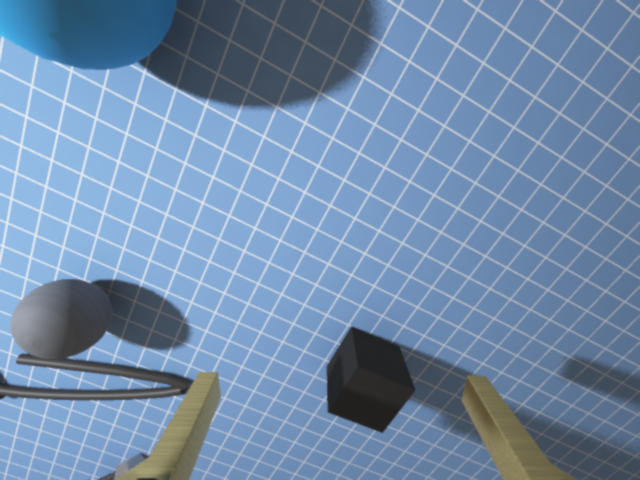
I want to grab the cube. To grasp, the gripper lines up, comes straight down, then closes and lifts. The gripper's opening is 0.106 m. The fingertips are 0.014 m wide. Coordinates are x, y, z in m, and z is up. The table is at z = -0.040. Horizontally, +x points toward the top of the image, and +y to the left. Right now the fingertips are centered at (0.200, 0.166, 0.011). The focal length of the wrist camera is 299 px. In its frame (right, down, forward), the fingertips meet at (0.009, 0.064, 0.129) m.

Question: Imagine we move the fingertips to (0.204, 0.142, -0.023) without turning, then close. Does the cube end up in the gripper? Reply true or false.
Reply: false

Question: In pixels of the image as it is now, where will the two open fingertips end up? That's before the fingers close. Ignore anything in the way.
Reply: (285, 328) and (483, 331)
